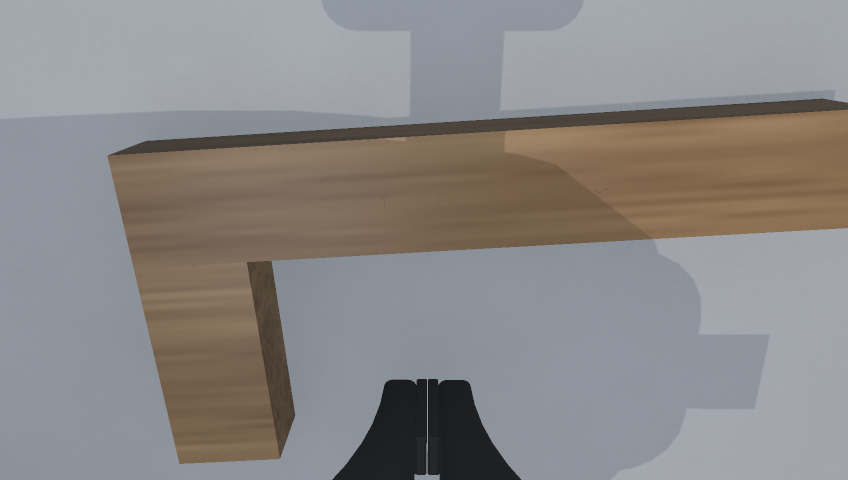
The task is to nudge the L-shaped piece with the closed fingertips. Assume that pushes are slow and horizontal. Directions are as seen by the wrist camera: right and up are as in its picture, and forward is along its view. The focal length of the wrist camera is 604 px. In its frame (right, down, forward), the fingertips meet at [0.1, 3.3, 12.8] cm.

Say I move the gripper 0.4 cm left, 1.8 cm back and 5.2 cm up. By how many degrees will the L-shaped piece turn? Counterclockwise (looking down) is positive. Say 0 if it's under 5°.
0

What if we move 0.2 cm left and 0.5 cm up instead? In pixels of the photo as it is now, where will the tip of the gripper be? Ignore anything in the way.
[419, 373]

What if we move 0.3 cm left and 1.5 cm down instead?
[415, 465]
